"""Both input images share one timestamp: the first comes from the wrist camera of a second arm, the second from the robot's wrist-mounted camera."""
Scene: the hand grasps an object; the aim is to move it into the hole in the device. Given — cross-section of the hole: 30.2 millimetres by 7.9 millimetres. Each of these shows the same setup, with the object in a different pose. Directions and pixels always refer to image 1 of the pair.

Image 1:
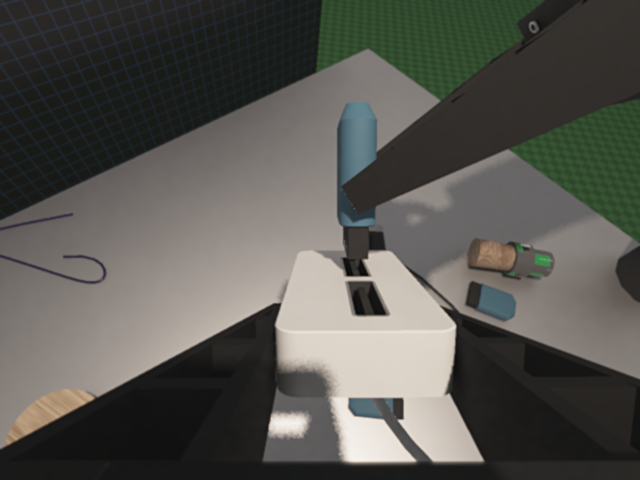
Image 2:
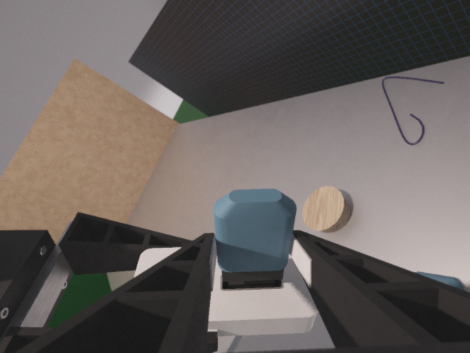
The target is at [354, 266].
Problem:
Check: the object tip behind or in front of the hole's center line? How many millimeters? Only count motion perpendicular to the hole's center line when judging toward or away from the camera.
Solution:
0.0 mm
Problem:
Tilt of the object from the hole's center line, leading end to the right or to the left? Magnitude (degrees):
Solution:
0°
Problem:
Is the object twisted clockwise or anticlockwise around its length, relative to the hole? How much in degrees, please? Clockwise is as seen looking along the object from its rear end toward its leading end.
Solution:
0°
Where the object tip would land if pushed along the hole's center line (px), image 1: [354, 266]

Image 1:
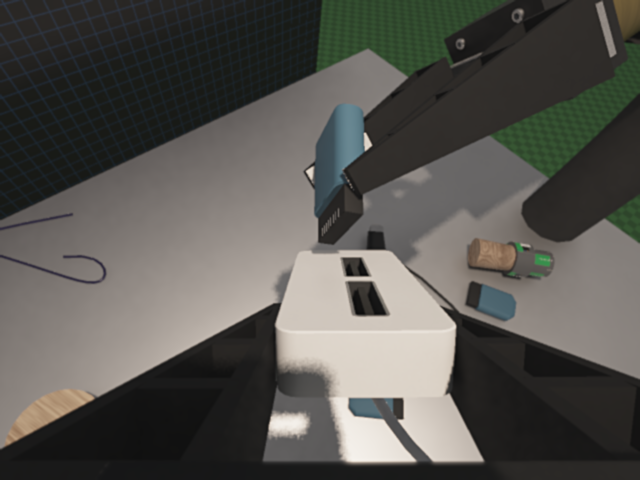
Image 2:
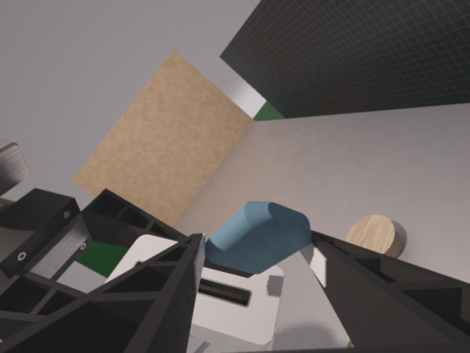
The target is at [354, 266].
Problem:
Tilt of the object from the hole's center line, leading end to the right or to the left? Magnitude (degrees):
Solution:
1° right
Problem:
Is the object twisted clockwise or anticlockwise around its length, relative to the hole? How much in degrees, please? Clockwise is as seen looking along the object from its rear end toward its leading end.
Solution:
19° anticlockwise
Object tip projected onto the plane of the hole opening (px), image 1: [338, 266]

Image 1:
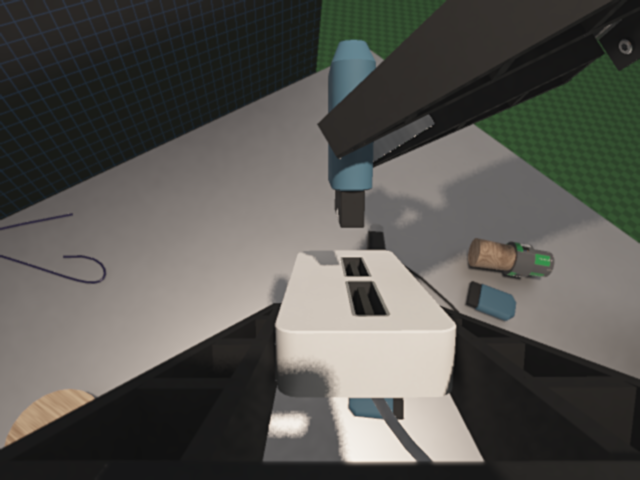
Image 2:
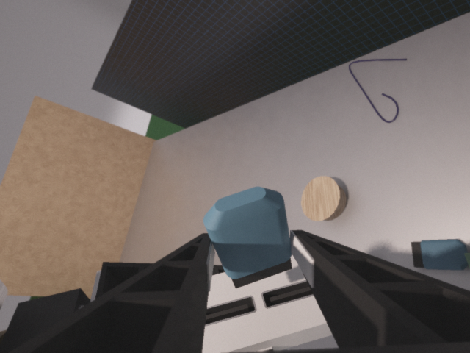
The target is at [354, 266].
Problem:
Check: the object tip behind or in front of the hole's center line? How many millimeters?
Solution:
14.1 mm in front
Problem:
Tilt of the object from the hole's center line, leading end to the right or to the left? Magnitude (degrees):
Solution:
1° left
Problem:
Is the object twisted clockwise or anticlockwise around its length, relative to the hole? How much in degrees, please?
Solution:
2° anticlockwise
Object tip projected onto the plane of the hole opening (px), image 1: [347, 275]

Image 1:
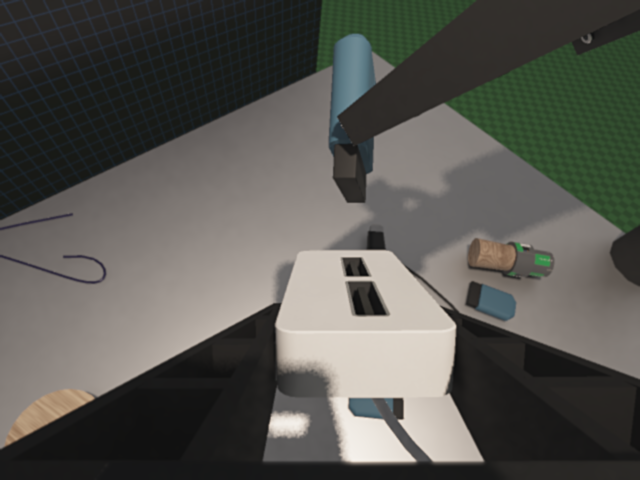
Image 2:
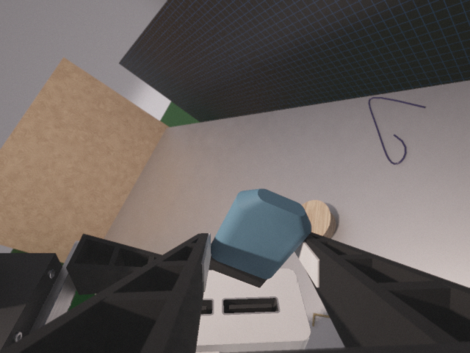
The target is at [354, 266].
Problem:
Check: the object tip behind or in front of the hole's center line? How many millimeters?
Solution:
10.6 mm in front
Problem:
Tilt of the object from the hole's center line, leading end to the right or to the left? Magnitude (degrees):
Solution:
2° left
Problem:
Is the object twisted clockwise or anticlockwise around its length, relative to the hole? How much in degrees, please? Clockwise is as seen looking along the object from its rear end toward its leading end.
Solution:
13° clockwise
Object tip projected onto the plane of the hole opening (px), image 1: [350, 273]

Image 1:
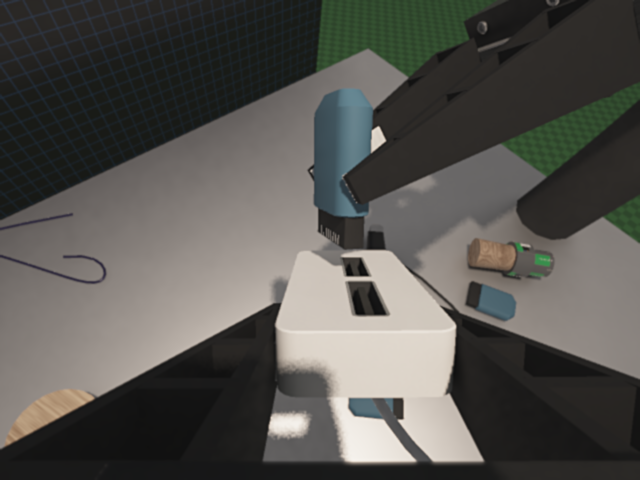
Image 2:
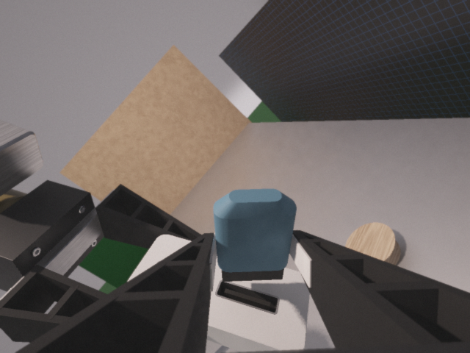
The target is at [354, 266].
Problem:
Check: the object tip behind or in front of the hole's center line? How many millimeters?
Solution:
0.4 mm in front
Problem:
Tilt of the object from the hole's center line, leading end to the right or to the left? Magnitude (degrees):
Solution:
1° left
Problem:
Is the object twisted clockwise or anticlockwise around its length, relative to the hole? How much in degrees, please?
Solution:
19° anticlockwise
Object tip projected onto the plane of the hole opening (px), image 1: [338, 266]
